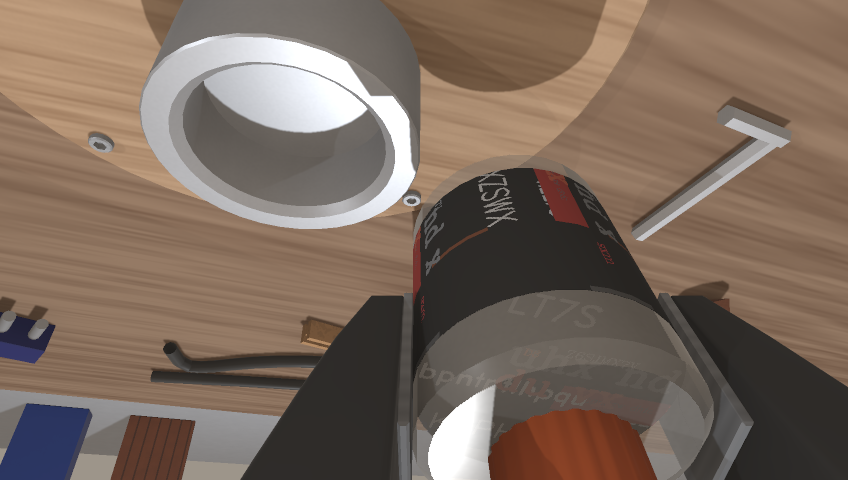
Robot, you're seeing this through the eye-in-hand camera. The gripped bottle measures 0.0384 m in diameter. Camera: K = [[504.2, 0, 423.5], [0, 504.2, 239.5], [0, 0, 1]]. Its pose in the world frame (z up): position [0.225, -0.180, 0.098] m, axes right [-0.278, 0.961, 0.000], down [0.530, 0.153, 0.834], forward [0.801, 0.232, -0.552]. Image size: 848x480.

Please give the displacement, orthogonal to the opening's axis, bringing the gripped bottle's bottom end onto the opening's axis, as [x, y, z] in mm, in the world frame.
[2.2, -46.1, 0.0]
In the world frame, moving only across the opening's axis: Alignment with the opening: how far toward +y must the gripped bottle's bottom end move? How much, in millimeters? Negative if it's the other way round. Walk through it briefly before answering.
Move to the right ≈ -45.5 mm, along [-0.21, 0.98, 0.00]
Move further from the camera ≈ -7.6 mm, along [0.98, 0.21, 0.00]
y: -45.5 × 0.98 + -7.6 × 0.21 = -46.2 mm
Final answer: -46.2
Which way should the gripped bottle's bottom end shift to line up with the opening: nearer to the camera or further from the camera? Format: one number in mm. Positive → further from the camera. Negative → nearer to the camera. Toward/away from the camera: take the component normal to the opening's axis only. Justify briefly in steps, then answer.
Leading end at (505, 235), opening at (286, 153)
Gap along the axis ≈ 12.8 mm
Pushed straight in, it lands at (500, 187)
Its miss has a component of 23.7 px further from the camera
Scale that way ≈ 3.13 px/mm
Offset = 23.7 / 3.13 = 7.6 mm
Final answer: -7.6
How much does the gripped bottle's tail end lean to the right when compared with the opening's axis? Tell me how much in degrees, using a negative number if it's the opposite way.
-1
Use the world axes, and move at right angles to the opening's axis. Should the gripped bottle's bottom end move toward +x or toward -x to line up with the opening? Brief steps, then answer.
Move to the right ≈ -45.5 mm, along [-0.21, 0.98, 0.00]
Move further from the camera ≈ -7.6 mm, along [0.98, 0.21, 0.00]
x: -45.5 × -0.21 + -7.6 × 0.98 = 2.1 mm
Final answer: +x
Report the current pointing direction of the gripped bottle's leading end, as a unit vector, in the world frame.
[0.36, 0.09, -0.93]
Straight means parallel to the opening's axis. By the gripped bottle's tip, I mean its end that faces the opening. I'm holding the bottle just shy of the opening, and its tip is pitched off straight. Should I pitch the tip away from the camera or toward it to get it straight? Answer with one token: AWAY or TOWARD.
TOWARD
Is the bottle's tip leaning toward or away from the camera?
It's leaning away from the camera.
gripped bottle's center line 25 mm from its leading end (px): (527, 320)
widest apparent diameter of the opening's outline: 209 px
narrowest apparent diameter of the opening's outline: 134 px
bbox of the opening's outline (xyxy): [179, 72, 385, 212]
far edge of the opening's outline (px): (299, 212)
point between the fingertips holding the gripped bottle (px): (529, 333)
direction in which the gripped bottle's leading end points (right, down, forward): [-0.02, -0.57, 0.82]
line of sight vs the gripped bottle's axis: 36°
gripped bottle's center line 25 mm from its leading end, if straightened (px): (518, 350)
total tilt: 21°
